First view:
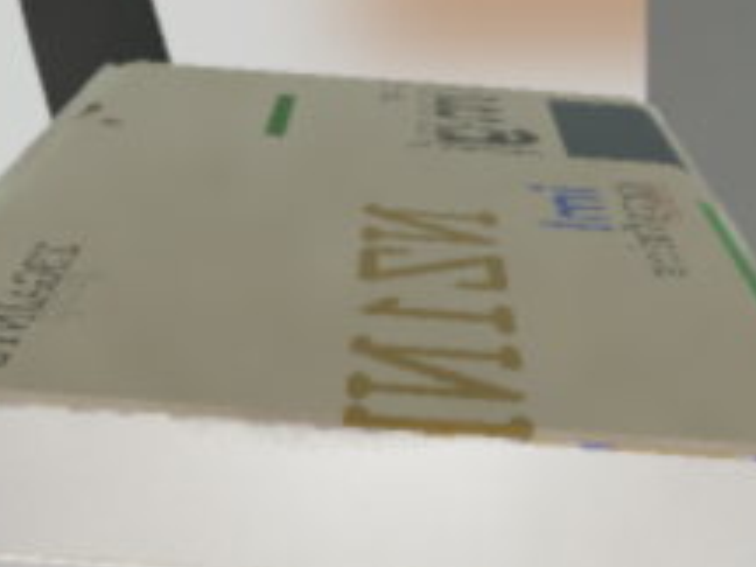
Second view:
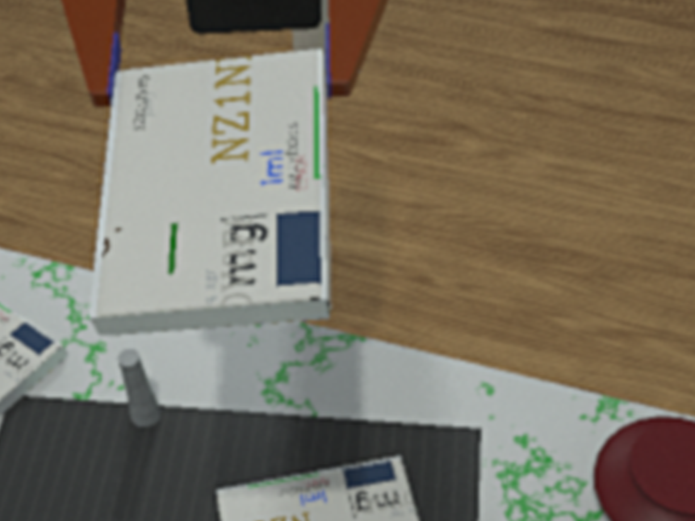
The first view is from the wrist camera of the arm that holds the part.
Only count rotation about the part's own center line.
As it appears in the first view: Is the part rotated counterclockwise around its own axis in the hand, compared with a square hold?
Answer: No
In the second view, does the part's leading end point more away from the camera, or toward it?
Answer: Toward
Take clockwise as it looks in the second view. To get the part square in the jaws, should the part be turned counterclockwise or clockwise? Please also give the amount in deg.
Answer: Clockwise, 4.7°
